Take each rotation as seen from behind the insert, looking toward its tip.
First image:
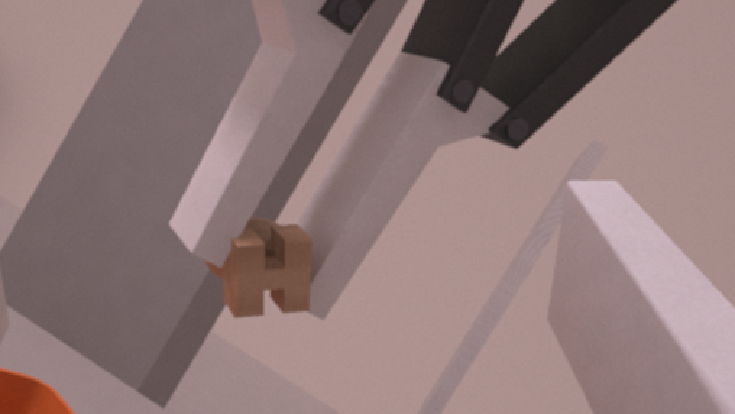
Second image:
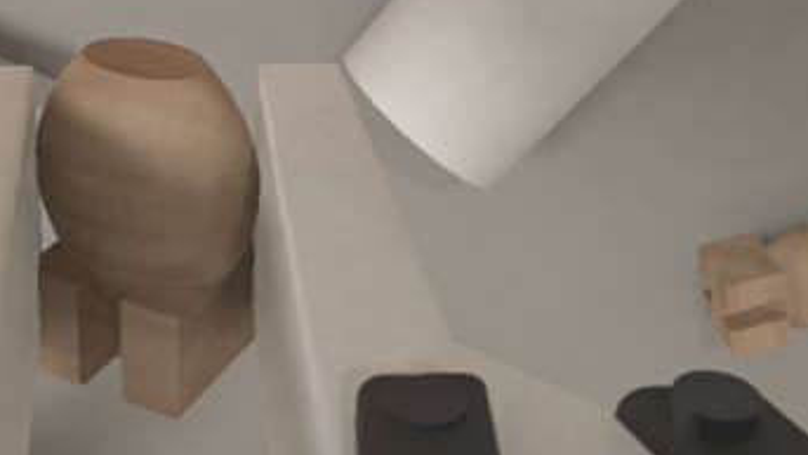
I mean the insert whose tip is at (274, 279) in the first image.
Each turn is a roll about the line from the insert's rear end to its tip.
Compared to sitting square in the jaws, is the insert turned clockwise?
Yes
